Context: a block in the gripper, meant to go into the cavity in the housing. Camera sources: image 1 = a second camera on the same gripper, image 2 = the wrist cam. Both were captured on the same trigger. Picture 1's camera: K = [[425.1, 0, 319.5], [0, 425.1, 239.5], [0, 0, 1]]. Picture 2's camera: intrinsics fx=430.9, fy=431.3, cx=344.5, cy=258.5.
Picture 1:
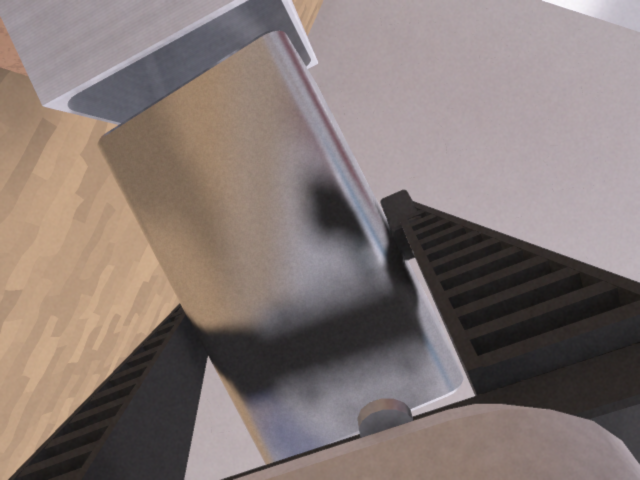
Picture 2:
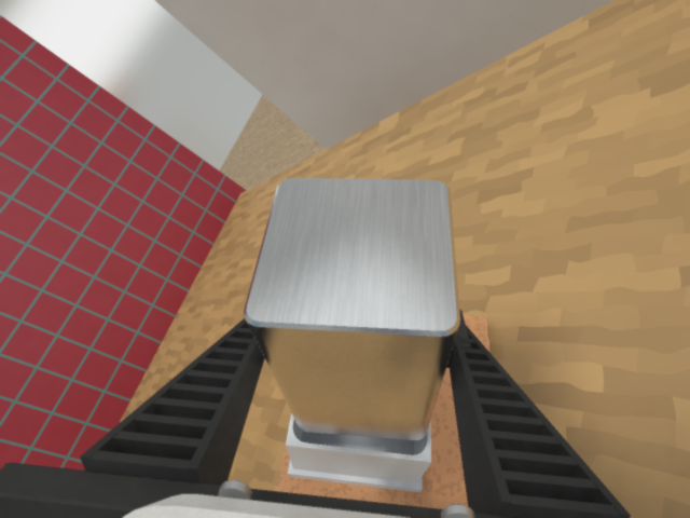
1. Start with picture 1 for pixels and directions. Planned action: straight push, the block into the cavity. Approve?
No. Tilt the block's rear end 4° left and 3° away from the camera, pivoting on its tip. Then guide it straight in.
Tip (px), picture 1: [222, 109]
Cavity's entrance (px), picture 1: [209, 81]
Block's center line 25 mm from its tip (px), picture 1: [269, 199]
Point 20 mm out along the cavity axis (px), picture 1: [242, 157]
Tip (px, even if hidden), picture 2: [364, 373]
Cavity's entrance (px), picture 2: [363, 383]
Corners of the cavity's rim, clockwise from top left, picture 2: [311, 322], [426, 333], [427, 457], [290, 441]
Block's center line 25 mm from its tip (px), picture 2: [362, 343]
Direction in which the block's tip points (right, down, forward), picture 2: [0.06, 0.61, 0.79]
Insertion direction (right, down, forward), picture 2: [-0.01, 0.63, 0.78]
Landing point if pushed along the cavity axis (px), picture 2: [363, 381]
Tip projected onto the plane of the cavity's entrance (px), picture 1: [210, 82]
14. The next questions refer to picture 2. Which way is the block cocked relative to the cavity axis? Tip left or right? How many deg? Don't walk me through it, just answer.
Right, 4°
